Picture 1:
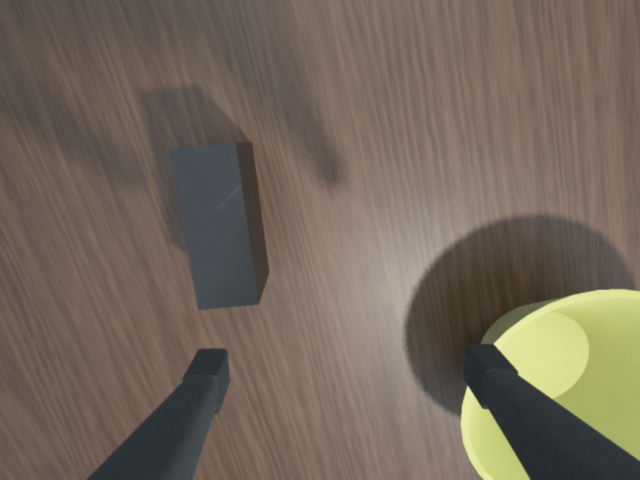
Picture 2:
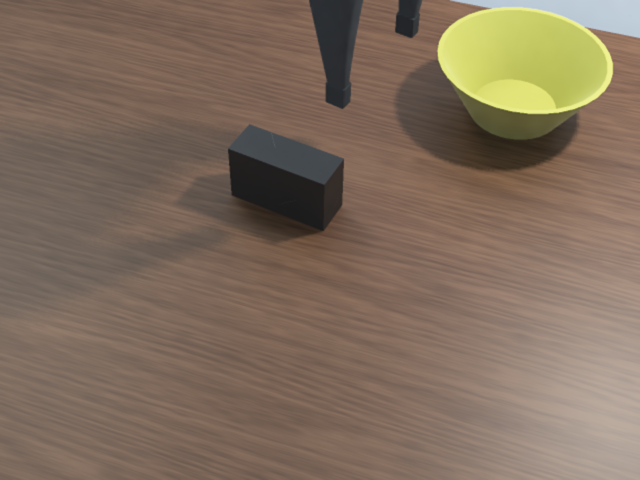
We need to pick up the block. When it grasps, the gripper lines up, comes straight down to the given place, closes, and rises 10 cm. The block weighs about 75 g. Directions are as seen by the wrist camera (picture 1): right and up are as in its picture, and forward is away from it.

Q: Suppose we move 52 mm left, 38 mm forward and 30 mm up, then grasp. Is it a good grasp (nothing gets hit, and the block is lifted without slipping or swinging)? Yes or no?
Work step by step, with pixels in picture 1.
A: Open fingertips: [125, 263] and [305, 261]
Their height above the table: 48 mm
Way in: clear.
Between the pads: nothing. They close 5 mm short of it.
Answer: No

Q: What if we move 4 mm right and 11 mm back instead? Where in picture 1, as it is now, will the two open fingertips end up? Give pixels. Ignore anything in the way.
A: [232, 379] and [491, 374]

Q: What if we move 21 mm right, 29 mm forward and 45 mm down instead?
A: [301, 454] and [489, 450]

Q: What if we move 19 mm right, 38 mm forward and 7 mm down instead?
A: [296, 351] and [474, 348]

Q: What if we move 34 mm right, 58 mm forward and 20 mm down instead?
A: [331, 367] and [489, 365]

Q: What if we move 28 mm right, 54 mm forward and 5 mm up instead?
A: [318, 316] and [481, 313]

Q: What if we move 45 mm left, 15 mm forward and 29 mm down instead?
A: [112, 433] and [322, 428]

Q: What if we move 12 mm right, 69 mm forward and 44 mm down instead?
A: [286, 407] and [435, 404]

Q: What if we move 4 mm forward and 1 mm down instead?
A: [232, 366] and [458, 362]
